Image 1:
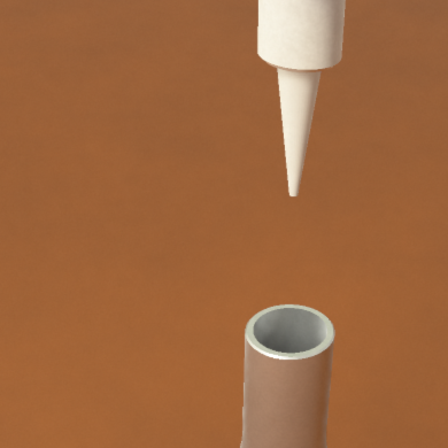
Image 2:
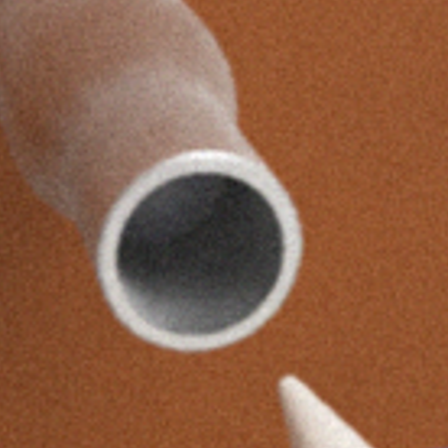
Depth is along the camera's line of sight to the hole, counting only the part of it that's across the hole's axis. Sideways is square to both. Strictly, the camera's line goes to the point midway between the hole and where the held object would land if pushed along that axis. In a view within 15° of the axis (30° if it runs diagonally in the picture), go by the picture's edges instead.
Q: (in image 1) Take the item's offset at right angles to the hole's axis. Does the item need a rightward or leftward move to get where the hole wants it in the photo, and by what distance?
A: Rightward, 1 mm
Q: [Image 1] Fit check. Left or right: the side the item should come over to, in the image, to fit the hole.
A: Right
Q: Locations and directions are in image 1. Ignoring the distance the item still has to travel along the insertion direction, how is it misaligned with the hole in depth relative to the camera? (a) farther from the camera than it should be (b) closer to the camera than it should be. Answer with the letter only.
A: b
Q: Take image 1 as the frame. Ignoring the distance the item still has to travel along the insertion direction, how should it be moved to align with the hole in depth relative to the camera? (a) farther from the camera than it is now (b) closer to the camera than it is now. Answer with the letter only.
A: a
